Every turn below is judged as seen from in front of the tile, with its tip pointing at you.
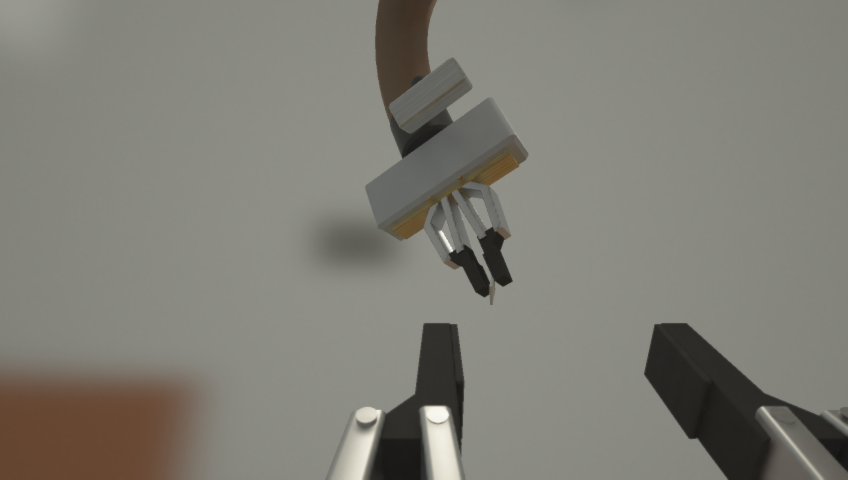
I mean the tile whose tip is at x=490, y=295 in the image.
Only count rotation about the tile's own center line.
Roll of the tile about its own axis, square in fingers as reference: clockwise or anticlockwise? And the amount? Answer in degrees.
31° clockwise
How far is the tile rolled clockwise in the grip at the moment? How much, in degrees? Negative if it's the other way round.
+31
